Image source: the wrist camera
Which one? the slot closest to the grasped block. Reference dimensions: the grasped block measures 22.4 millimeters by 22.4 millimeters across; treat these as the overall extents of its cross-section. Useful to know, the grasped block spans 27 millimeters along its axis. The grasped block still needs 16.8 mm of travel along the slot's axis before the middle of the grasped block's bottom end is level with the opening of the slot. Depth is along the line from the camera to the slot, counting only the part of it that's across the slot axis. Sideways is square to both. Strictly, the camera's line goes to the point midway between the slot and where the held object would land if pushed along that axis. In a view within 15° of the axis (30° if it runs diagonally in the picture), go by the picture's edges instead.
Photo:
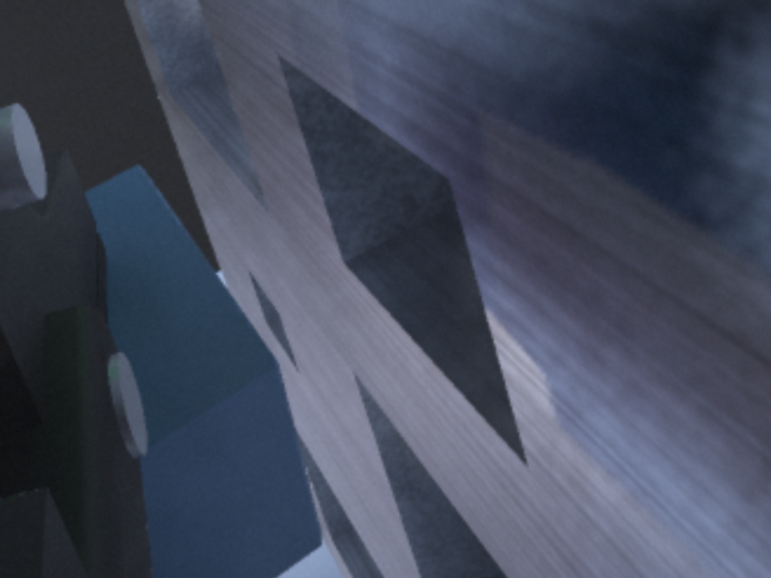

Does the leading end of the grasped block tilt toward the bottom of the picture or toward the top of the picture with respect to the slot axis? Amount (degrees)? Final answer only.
3° up
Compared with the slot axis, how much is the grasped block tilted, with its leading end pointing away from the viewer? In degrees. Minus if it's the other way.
4
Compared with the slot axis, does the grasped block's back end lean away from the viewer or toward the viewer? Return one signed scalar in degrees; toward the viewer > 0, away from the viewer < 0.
4
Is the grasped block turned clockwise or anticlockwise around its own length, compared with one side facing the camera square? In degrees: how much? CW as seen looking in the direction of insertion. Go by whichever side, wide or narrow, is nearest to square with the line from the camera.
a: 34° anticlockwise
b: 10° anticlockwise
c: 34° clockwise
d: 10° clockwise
a
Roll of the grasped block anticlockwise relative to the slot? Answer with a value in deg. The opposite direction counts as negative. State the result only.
-12
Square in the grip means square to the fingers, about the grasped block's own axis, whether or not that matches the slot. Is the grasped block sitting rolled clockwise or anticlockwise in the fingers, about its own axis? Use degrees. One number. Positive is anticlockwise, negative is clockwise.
-13
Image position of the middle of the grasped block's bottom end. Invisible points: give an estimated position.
(226, 336)
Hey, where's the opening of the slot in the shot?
(384, 230)
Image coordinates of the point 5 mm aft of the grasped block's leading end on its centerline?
(175, 367)
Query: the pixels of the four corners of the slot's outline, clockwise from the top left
(276, 53), (449, 179), (529, 468), (343, 262)
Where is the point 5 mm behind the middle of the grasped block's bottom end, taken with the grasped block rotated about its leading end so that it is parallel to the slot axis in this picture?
(173, 363)
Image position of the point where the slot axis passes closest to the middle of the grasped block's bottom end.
(217, 315)
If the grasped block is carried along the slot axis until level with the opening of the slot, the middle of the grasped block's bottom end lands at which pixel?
(391, 251)
